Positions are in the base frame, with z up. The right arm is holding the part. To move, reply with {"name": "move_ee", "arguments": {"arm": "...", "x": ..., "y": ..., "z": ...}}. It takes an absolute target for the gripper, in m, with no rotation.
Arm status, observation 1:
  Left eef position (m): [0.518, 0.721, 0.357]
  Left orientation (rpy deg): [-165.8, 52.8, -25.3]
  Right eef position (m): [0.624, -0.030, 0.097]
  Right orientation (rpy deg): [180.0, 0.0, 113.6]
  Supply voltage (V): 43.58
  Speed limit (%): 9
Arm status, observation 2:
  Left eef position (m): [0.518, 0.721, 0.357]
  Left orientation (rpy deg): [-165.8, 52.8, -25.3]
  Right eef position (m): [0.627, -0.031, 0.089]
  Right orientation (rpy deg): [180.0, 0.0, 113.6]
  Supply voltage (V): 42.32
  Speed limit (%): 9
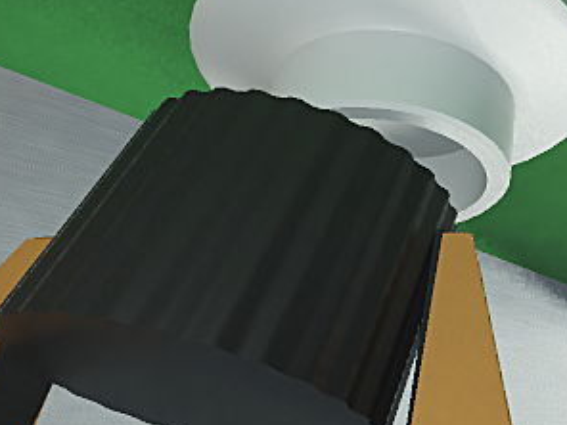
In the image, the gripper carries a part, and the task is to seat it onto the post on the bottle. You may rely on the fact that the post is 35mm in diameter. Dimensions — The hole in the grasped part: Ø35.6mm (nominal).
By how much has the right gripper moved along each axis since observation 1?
[0.003, -0.001, -0.008]
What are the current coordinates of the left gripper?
[0.518, 0.721, 0.357]
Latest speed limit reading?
9%
